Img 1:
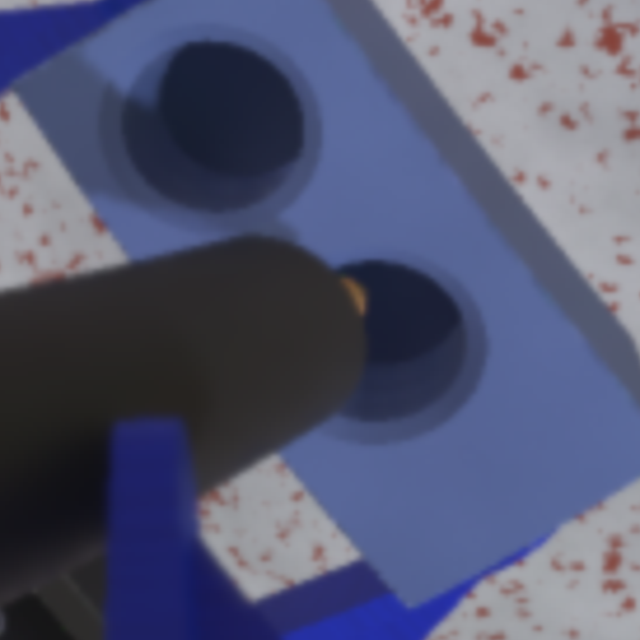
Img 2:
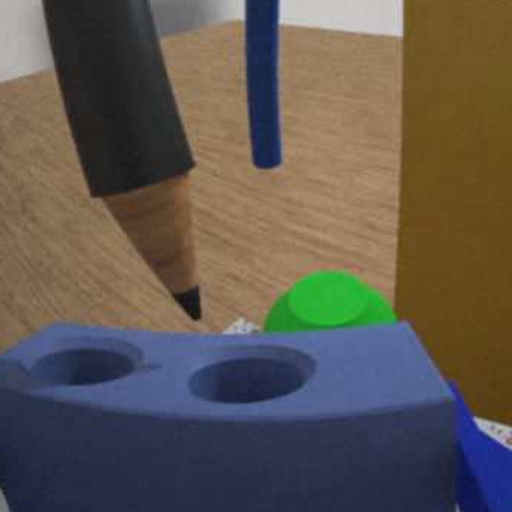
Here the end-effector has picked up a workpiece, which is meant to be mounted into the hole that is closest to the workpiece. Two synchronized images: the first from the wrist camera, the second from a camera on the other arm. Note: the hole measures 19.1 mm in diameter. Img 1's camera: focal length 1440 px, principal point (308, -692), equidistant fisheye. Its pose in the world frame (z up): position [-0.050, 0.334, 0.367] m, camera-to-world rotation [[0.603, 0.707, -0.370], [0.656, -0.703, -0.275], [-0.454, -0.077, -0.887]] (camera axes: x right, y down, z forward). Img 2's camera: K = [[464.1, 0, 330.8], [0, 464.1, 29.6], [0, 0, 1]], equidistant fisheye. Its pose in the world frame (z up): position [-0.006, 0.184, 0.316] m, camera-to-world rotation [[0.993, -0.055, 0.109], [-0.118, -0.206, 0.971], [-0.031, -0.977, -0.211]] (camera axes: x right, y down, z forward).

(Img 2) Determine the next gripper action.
Swing the workpiece's tail end 15.0° to the right and 5.4° away from the viewer, pivoting on its leading end. Move the workpiece 6.5 mm to the right and 5.8 mm toward the viewer. Then guide it straight in.
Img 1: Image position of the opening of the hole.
(372, 348)
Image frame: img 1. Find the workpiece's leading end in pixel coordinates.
(358, 292)
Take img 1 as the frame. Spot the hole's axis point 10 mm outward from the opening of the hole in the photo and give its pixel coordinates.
(366, 378)
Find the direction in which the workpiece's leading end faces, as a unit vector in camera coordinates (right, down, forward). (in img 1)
[0.35, 0.47, 0.81]
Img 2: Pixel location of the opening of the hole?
(244, 370)
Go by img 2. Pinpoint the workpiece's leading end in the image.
(197, 318)
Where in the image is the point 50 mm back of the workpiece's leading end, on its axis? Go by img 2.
(101, 32)
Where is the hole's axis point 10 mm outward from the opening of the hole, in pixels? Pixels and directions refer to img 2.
(237, 315)
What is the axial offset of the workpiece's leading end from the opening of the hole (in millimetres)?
8.1 mm
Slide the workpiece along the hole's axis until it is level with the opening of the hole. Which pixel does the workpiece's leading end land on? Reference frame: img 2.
(203, 359)
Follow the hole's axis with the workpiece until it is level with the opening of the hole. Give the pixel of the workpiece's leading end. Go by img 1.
(363, 272)
